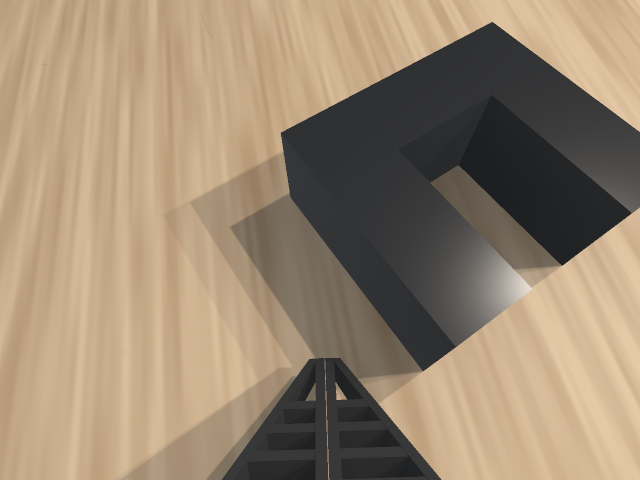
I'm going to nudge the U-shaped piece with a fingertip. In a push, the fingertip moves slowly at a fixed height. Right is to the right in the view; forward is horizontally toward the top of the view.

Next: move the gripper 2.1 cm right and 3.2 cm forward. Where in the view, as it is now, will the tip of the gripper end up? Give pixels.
(395, 254)

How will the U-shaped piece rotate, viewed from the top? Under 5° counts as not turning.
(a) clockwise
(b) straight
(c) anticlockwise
b
